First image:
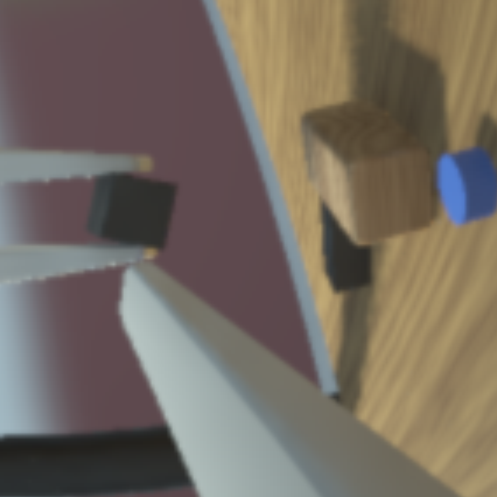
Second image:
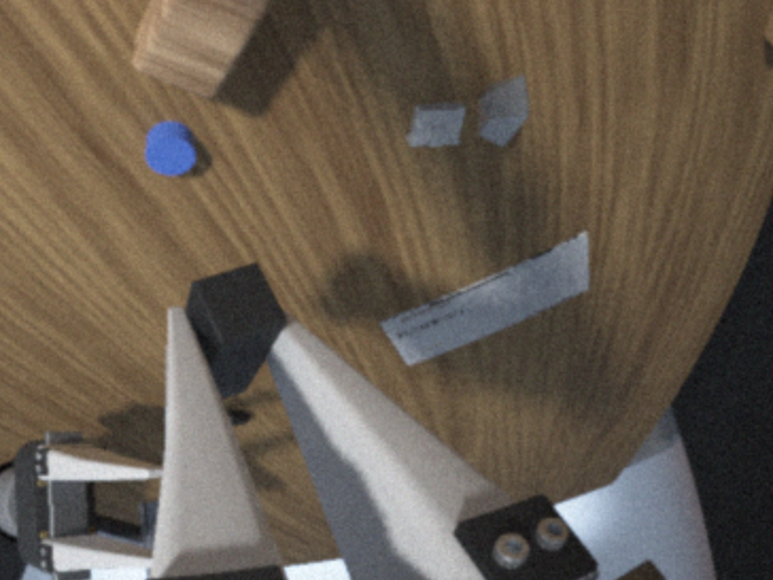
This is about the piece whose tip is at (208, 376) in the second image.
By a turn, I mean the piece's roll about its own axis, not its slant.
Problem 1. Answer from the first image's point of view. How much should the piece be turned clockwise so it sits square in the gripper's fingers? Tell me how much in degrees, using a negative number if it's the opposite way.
-15
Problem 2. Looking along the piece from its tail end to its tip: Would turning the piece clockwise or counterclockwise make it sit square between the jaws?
Clockwise
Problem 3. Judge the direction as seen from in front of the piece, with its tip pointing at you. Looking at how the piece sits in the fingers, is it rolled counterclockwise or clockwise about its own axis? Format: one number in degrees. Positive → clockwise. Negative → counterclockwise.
15
